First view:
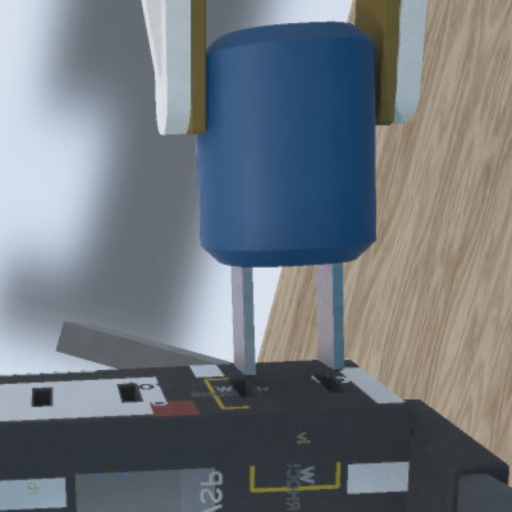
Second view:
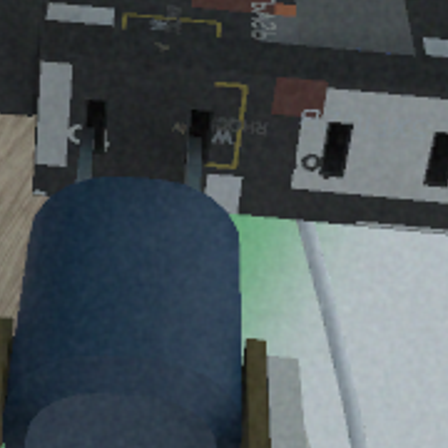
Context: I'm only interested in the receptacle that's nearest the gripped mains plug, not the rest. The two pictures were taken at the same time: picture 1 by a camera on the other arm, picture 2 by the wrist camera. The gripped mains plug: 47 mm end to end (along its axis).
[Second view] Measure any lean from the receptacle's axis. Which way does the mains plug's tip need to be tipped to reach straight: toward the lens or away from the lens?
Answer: Away from the lens, by 5°.
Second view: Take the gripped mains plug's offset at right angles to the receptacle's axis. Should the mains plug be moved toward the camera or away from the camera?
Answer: toward the camera
